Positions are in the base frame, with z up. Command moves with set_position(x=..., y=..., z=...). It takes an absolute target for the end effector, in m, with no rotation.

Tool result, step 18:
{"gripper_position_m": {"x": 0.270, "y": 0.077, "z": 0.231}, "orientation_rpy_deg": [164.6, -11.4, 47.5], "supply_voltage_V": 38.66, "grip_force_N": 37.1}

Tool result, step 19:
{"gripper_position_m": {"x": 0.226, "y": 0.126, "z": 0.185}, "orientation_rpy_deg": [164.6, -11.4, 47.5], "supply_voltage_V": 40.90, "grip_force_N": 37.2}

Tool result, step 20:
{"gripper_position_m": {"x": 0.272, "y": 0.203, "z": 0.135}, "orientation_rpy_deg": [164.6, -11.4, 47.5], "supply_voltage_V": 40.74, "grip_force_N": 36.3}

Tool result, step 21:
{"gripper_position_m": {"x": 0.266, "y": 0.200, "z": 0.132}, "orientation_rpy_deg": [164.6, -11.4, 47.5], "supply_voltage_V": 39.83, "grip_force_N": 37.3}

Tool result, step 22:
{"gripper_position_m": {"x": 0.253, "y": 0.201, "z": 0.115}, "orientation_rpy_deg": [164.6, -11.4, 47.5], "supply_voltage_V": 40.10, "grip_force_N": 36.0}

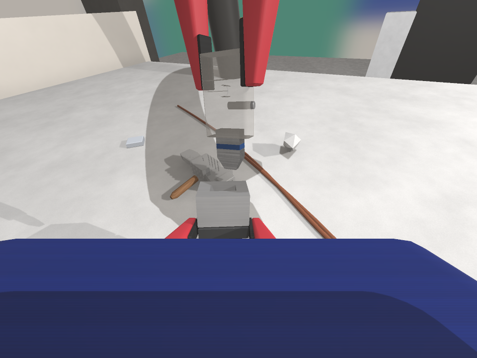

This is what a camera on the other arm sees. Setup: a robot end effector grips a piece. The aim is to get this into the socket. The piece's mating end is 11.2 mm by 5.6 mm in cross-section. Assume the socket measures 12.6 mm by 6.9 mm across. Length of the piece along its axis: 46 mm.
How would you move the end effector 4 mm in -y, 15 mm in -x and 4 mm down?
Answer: set_position(x=0.238, y=0.197, z=0.111)
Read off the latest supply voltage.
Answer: 40.10 V
